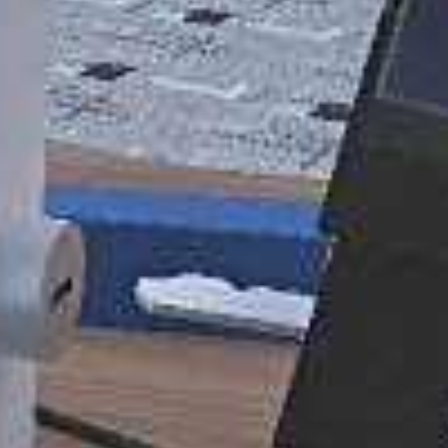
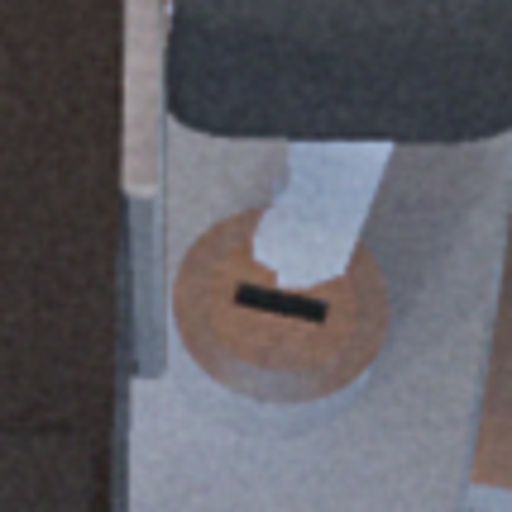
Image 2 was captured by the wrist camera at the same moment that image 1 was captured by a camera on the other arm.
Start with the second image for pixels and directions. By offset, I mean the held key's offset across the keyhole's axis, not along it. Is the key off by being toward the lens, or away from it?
Toward the lens, 2.6 mm.
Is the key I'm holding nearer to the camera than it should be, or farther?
It's nearer than it should be.
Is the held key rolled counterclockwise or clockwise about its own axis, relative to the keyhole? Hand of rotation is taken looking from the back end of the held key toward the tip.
counterclockwise
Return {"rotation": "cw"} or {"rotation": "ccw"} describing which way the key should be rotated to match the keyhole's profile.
{"rotation": "cw"}
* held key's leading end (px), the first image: [139, 288]
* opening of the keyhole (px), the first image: [60, 293]
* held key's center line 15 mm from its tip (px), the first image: [244, 305]
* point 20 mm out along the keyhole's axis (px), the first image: [198, 315]
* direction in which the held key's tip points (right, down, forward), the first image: [-0.92, -0.20, 0.34]
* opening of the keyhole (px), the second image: [281, 303]
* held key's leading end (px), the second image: [291, 277]
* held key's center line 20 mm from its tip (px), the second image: [326, 172]
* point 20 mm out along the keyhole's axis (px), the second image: [312, 208]
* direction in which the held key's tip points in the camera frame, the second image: [-0.05, 0.59, 0.81]
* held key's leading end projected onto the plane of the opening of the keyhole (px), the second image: [274, 327]
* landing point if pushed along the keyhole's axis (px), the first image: [62, 276]
